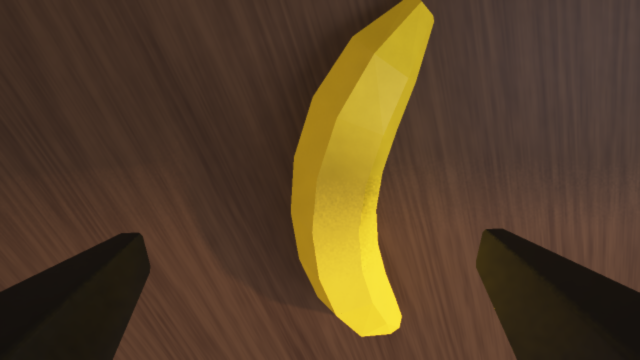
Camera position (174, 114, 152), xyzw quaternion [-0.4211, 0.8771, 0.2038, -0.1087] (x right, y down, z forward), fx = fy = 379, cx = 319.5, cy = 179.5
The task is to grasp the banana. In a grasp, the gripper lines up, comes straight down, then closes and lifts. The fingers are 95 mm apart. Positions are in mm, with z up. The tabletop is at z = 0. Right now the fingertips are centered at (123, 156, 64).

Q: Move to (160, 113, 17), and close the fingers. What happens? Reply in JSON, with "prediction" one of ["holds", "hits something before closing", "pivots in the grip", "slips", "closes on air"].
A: {"prediction": "slips"}

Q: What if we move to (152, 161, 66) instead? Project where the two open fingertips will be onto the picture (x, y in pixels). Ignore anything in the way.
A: (39, 194) and (410, 191)

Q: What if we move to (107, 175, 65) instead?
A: (142, 317) and (448, 313)

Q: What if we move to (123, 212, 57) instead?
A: (44, 323) and (323, 319)

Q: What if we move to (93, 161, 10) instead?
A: (237, 223) and (451, 221)

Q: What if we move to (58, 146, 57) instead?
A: (314, 338) and (578, 334)

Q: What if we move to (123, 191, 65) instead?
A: (66, 314) and (377, 310)
